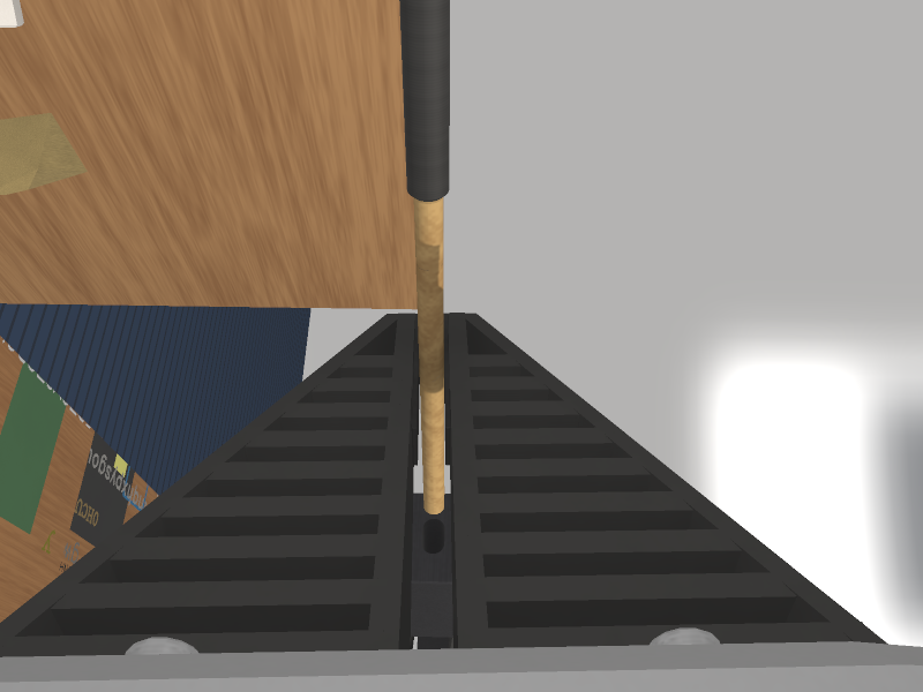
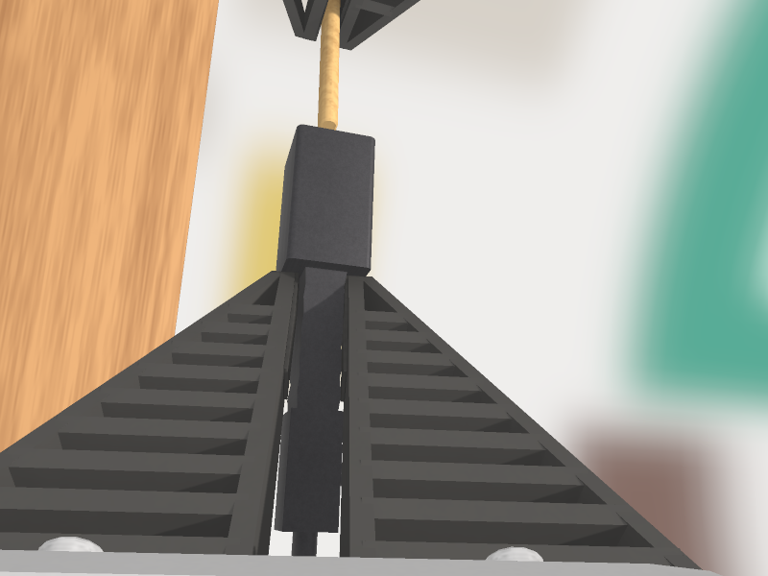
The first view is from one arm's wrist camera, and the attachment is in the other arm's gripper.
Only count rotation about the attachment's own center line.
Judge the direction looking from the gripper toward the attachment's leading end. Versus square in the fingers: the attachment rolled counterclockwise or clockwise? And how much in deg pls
11° clockwise

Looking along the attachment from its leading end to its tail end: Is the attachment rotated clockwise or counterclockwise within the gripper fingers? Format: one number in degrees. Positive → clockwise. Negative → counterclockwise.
-11

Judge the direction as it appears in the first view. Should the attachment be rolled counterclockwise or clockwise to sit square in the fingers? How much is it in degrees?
11° clockwise

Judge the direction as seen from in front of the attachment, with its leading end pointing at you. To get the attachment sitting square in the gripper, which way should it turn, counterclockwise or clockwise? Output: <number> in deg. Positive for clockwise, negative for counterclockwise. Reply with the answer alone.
11
